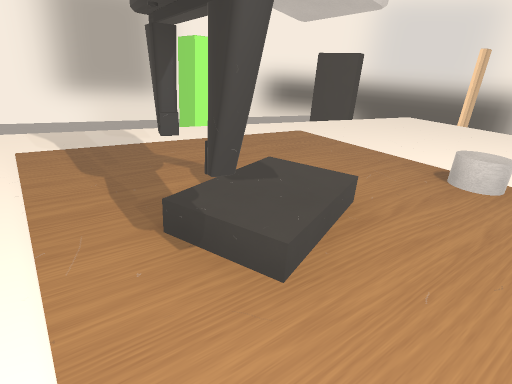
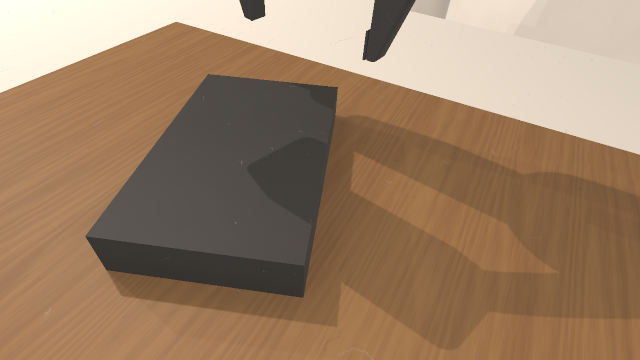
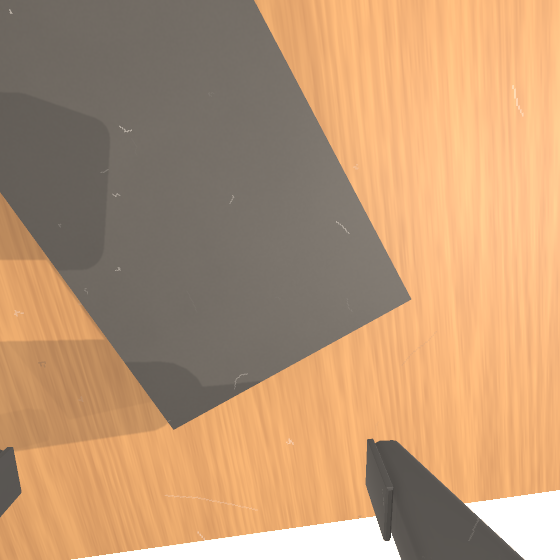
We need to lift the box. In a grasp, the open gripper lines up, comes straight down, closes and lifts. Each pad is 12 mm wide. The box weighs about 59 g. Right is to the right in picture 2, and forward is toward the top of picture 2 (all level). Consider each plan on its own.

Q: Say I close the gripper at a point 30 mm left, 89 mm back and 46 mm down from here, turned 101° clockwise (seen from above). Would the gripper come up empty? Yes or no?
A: Yes

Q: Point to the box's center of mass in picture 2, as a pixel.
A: [245, 160]

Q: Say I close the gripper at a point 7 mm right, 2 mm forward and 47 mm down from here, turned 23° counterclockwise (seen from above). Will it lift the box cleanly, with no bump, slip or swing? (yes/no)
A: no
